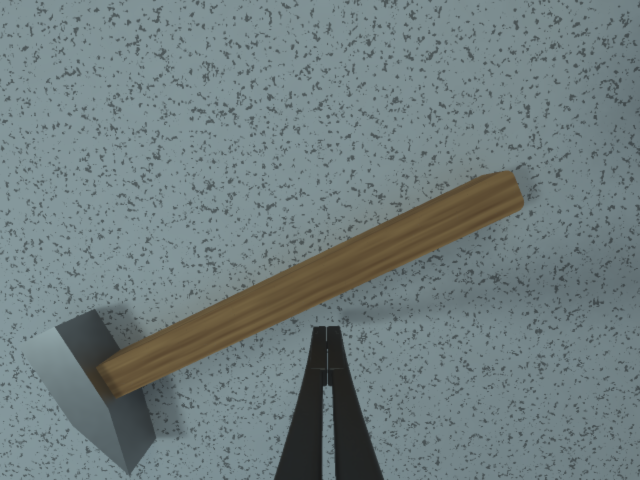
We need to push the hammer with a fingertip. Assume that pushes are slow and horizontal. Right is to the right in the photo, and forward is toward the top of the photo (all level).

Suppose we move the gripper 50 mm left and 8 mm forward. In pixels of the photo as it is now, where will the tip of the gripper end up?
(233, 317)

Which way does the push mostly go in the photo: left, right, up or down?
left

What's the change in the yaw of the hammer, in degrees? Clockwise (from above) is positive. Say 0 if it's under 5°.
-12

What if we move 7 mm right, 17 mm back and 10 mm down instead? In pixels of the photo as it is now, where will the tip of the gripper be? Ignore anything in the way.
(337, 351)

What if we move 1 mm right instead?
(328, 332)
